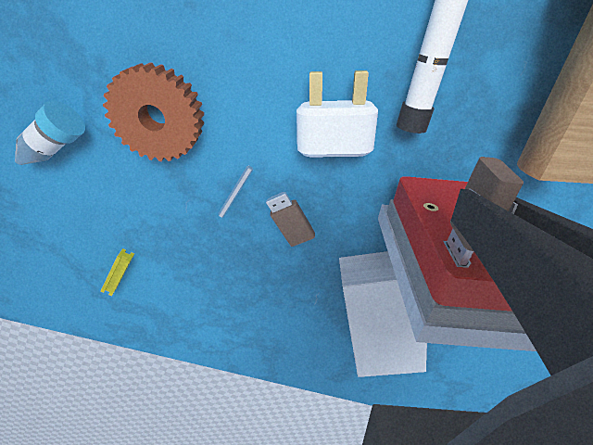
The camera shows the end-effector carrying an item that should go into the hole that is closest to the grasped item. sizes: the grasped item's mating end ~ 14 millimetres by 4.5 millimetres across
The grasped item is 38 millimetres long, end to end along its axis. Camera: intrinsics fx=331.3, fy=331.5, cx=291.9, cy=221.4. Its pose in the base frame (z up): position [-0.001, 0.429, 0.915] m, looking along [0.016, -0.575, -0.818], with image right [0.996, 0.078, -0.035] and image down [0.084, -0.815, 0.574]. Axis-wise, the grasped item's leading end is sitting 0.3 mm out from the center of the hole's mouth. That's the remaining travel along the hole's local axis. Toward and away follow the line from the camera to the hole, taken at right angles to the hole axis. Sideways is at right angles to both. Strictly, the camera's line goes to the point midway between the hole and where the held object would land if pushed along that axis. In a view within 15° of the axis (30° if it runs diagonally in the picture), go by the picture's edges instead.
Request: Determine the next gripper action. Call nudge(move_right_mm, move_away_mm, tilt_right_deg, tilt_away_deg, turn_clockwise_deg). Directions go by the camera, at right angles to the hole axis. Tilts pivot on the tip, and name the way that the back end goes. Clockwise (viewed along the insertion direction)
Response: nudge(0.0, 0.1, -1, 1, 0)

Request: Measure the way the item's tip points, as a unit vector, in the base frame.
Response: [0.00, -1.00, -0.02]

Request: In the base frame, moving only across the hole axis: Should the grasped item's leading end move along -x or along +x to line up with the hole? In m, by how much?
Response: 0.0000 m

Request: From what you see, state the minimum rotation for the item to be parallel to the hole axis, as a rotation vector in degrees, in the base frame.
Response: [-1, 0, 0]

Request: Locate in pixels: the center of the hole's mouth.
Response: (457, 253)

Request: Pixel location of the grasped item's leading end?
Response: (457, 253)

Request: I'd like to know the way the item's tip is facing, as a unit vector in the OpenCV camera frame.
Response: [-0.08, 0.80, 0.59]

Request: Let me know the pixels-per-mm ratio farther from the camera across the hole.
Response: 1.4

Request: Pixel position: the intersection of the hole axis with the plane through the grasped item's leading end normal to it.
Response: (457, 253)

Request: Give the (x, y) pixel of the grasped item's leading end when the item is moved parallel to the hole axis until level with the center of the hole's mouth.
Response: (457, 254)

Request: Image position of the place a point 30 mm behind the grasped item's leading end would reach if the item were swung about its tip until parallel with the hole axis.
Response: (488, 188)
